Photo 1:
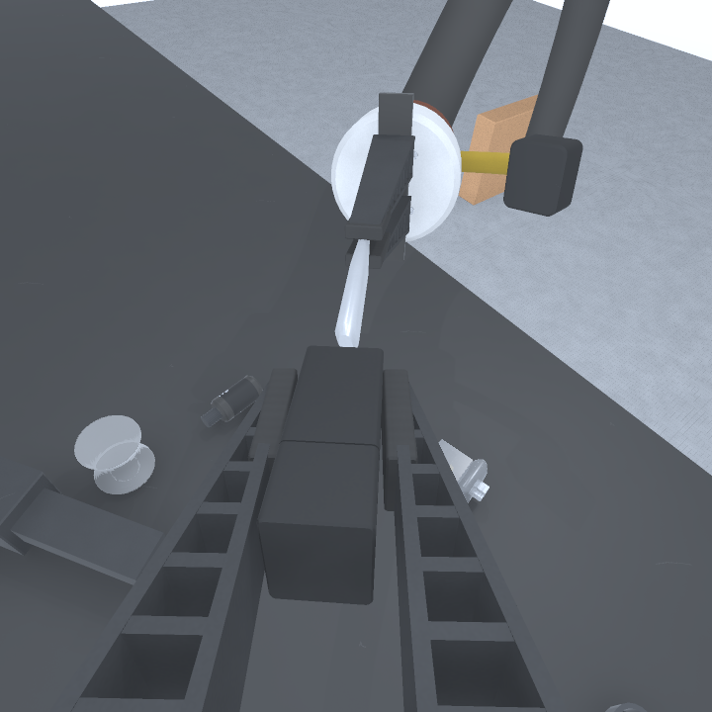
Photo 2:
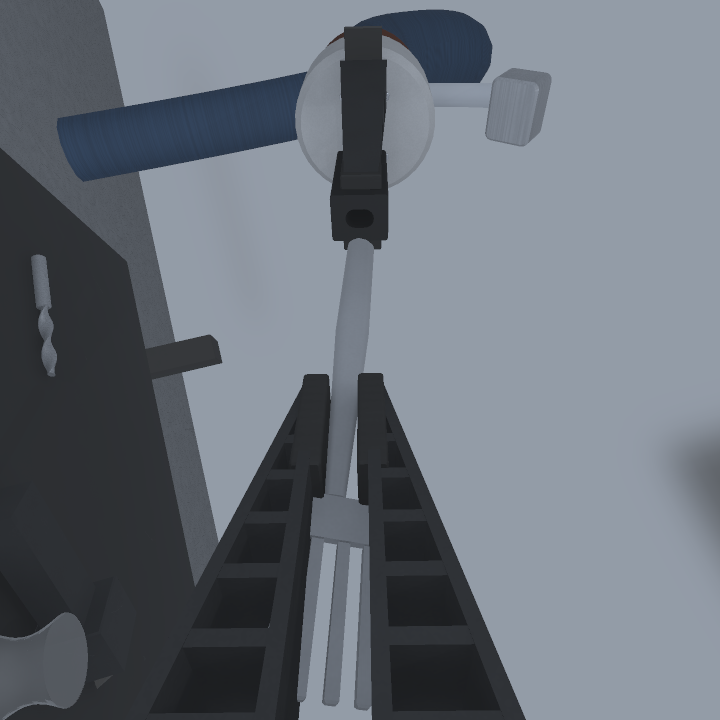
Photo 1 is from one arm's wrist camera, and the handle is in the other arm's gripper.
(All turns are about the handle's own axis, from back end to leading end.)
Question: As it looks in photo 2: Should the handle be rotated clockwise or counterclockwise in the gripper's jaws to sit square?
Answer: Counterclockwise
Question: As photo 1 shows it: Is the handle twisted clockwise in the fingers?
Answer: No
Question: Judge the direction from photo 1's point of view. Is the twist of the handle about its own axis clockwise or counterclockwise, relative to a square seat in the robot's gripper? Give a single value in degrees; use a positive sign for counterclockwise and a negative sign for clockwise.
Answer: +14
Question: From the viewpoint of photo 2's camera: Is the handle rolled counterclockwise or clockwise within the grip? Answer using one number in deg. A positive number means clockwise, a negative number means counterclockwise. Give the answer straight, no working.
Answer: +14
